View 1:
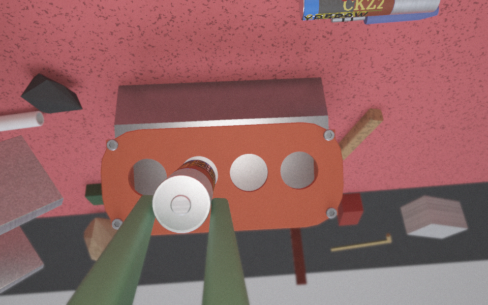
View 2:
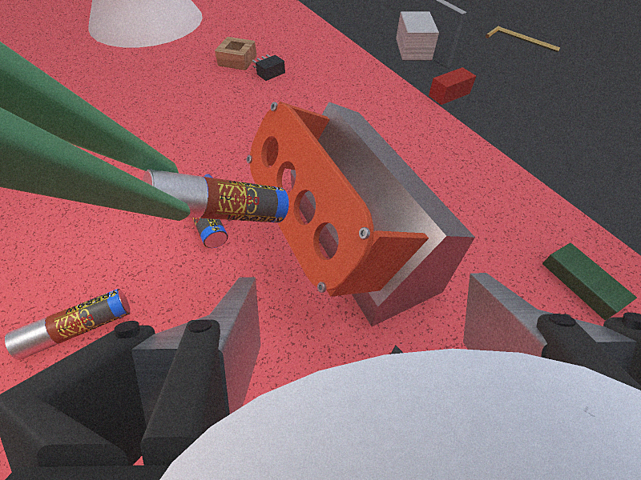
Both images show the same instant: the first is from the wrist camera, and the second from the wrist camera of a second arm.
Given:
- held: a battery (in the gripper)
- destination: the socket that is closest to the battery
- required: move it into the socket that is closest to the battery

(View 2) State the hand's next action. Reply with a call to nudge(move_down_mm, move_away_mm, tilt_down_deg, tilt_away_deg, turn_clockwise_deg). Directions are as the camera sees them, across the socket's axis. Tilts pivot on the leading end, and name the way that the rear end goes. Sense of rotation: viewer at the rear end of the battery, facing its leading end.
nudge(-0.1, -0.1, 0, 0, 0)
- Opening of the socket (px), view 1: (198, 175)
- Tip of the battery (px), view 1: (195, 179)
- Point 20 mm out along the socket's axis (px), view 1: (194, 182)
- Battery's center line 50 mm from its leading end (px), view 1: (181, 204)
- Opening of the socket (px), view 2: (304, 207)
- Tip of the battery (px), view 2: (279, 205)
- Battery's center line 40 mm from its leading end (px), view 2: (178, 195)
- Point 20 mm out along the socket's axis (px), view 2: (264, 203)
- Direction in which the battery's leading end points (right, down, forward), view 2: [0.76, 0.02, 0.65]
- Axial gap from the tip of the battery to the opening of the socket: 12.8 mm
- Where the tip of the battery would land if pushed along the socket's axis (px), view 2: (304, 207)
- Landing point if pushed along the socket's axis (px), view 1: (198, 175)
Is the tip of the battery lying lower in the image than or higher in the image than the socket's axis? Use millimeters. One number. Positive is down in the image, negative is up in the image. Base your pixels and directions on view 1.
-0.1
